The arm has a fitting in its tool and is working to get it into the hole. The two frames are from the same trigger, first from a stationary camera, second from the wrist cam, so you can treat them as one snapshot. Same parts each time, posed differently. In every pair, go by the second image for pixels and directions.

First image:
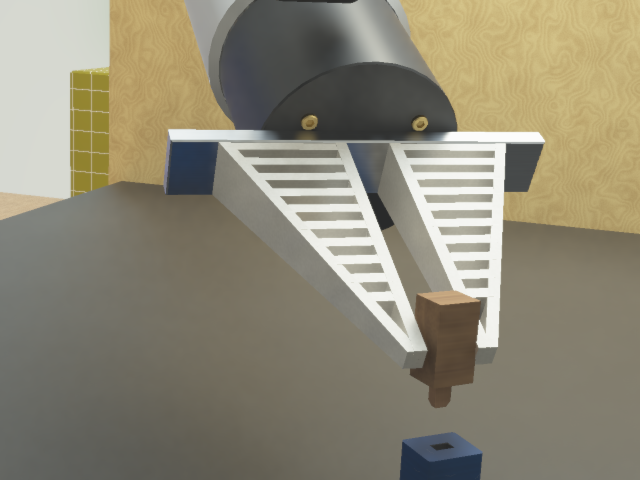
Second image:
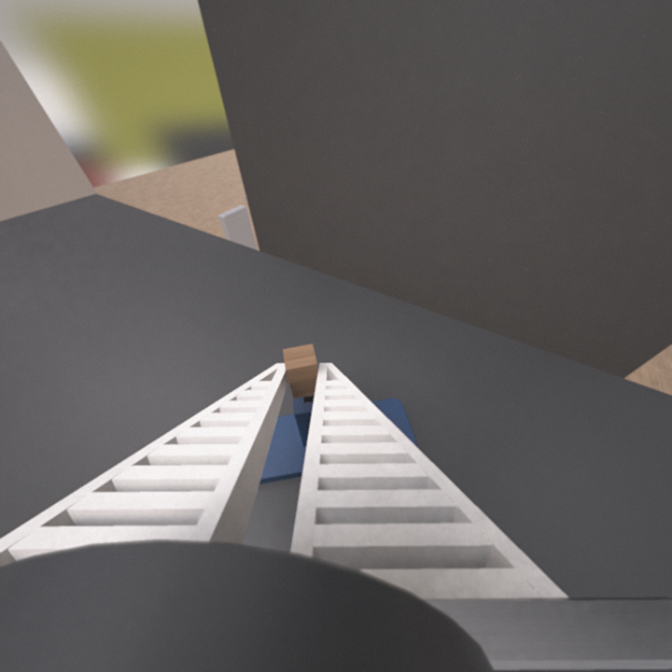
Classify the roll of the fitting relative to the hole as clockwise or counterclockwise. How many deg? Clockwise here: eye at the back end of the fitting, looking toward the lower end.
3.4° counterclockwise
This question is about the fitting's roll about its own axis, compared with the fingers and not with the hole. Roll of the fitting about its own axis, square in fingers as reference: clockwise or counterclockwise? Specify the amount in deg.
12.6° counterclockwise
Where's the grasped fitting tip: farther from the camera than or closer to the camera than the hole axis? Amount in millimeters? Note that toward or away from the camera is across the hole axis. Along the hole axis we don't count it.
2.9 mm closer
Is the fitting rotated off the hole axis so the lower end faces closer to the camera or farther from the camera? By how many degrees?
0.0°

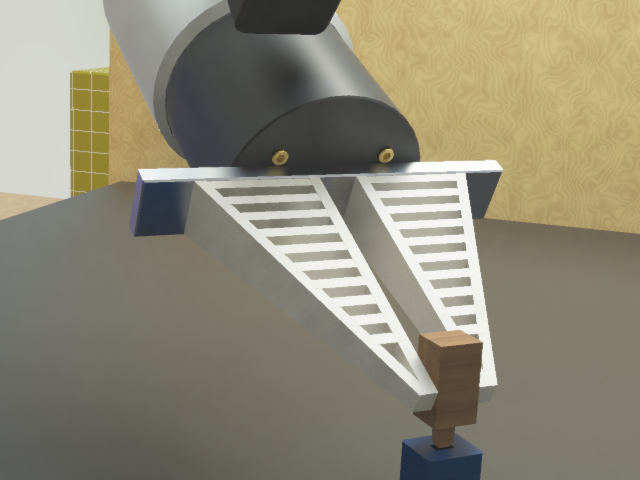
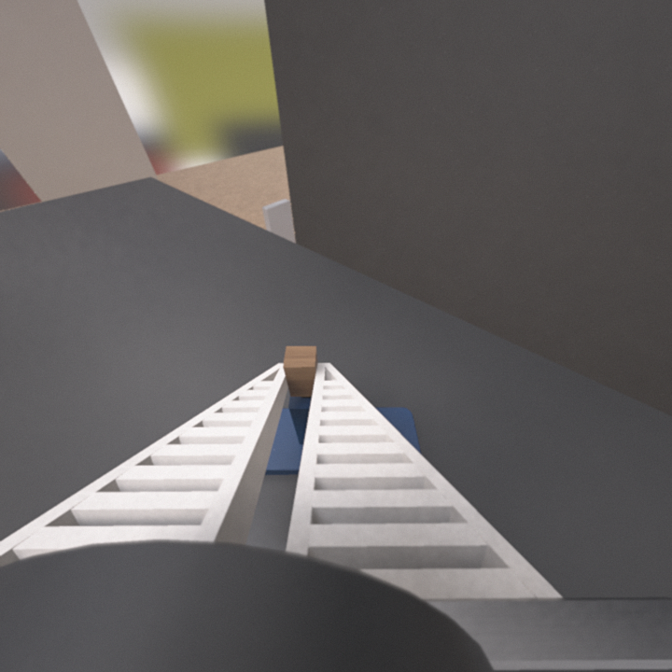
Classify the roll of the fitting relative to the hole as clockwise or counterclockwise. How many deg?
0.0°
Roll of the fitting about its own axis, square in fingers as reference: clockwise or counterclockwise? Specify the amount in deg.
0.0°
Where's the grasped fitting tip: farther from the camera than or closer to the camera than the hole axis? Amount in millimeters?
0.0 mm
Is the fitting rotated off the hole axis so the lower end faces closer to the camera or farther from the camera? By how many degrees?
0.1° closer

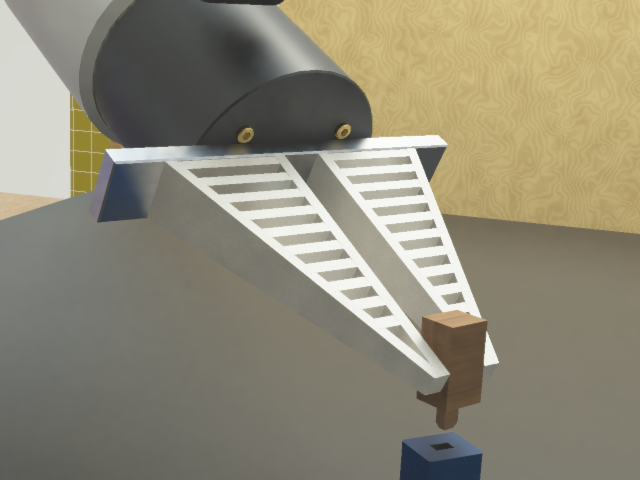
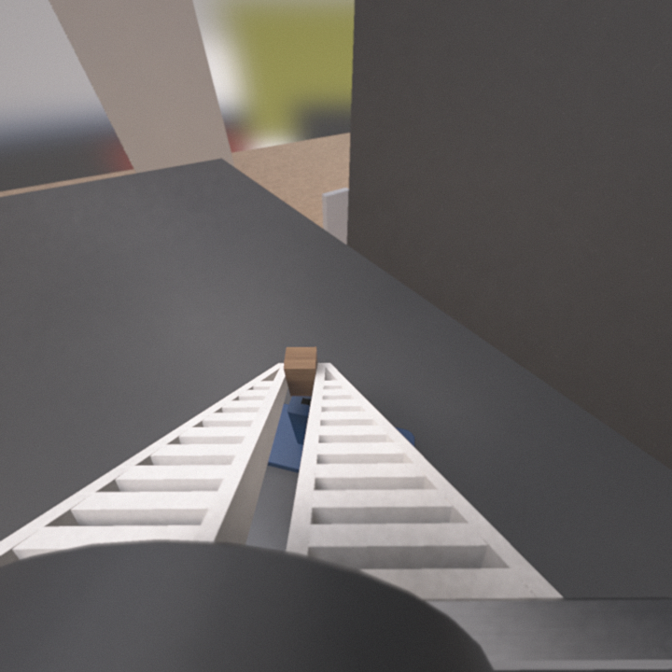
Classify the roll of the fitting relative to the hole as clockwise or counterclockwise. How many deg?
13.0° counterclockwise
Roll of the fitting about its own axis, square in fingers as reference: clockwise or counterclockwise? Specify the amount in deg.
0.0°
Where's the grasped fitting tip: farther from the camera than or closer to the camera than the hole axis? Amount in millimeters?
1.0 mm farther
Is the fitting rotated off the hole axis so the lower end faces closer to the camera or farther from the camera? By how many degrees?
0.0°

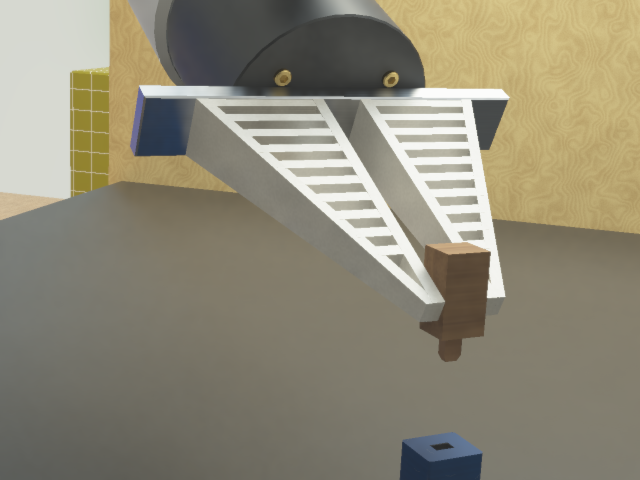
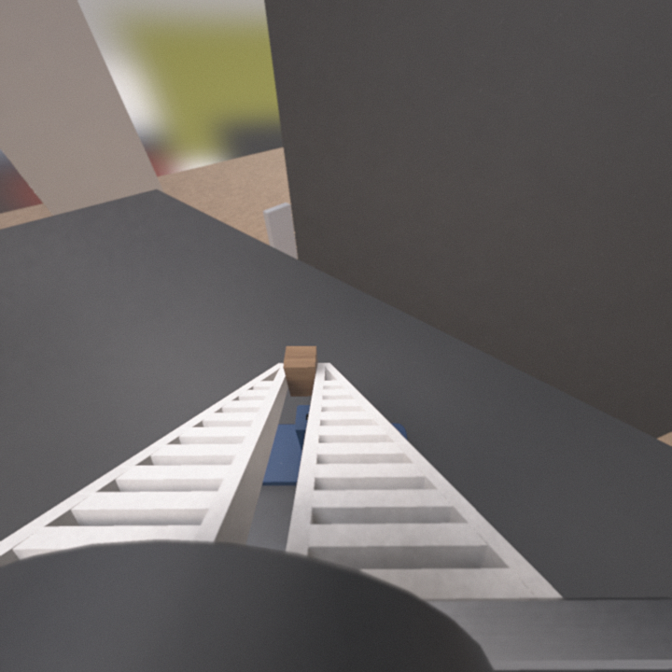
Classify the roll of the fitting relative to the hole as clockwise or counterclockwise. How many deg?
0.0°
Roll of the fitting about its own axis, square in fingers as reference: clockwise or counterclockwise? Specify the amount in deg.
0.0°
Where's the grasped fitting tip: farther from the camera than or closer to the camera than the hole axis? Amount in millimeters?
0.0 mm
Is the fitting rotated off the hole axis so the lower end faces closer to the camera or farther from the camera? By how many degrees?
0.0°

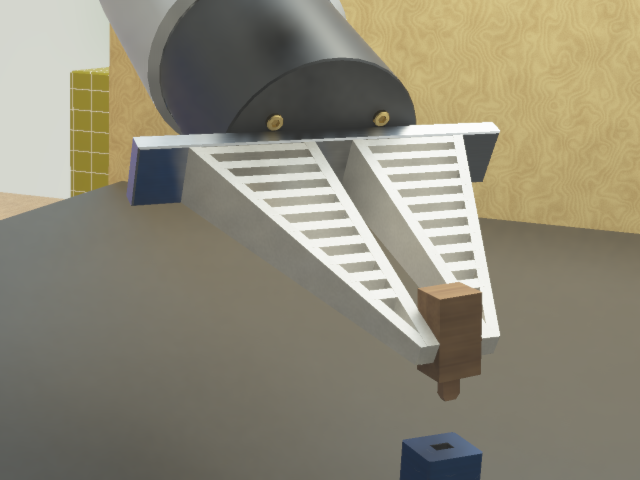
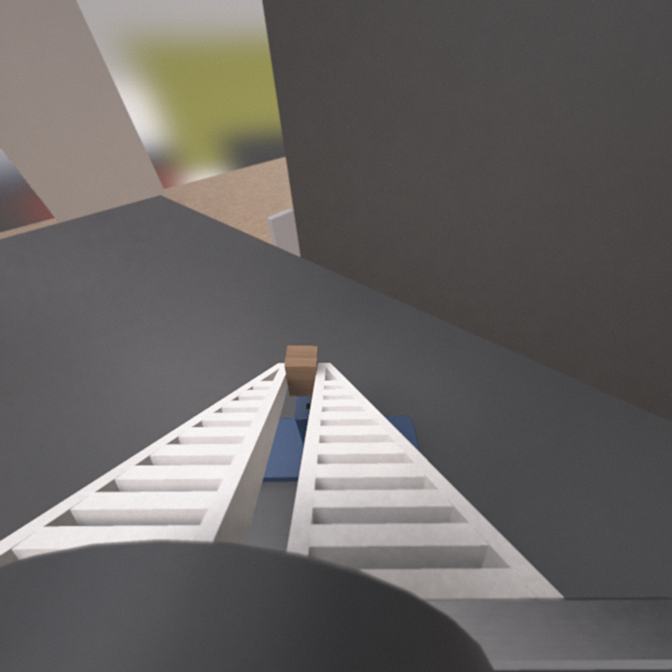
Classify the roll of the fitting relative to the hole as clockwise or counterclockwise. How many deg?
0.0°
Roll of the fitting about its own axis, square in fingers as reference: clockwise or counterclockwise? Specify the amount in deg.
0.0°
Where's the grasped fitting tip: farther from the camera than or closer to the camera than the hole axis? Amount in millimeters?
0.6 mm closer
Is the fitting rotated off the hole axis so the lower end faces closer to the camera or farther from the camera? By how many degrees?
1.4° farther
